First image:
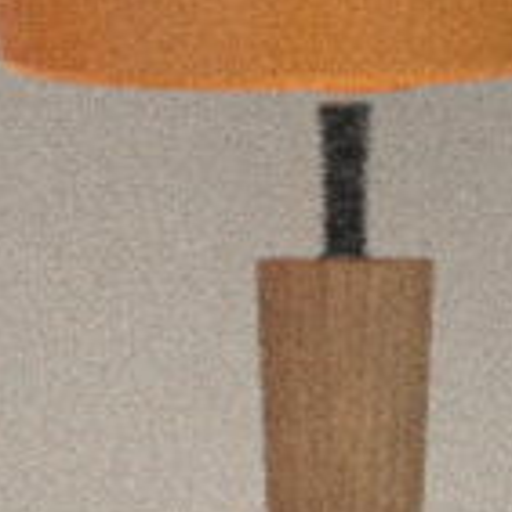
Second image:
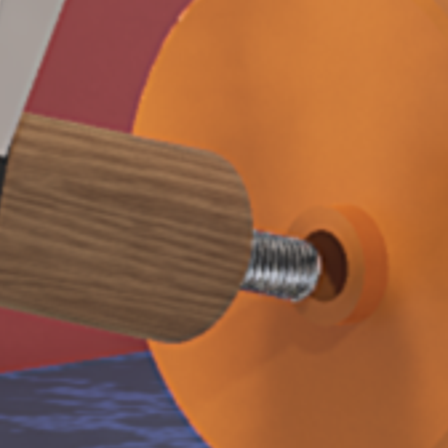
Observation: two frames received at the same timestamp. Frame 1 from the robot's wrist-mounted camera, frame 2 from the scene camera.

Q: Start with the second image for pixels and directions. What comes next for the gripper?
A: Tilt the gripped part's rear end 12.8° down in the image, pivoting on its tip. Shift the gripped part 1.8 mm closer to the camera. Then guide it straight in.
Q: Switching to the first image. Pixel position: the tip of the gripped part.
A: (345, 103)
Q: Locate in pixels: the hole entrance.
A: (358, 86)
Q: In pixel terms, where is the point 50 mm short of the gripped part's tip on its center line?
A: (344, 474)
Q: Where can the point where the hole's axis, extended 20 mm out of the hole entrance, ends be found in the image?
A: (359, 241)
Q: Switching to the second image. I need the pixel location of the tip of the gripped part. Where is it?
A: (300, 271)
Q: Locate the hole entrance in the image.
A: (322, 265)
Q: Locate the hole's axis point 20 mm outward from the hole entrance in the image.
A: (204, 276)
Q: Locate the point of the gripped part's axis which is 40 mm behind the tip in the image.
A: (59, 219)
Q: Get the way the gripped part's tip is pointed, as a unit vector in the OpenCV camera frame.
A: [0.61, 0.18, 0.77]
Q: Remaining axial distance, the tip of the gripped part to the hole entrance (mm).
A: 2.2 mm
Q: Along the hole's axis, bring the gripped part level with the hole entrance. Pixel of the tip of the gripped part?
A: (313, 269)
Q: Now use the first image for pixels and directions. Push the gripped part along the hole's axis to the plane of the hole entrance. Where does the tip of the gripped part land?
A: (344, 85)
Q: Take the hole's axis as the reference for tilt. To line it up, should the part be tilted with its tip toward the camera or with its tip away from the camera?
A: Tilt it 12.8° with its tip toward the camera.
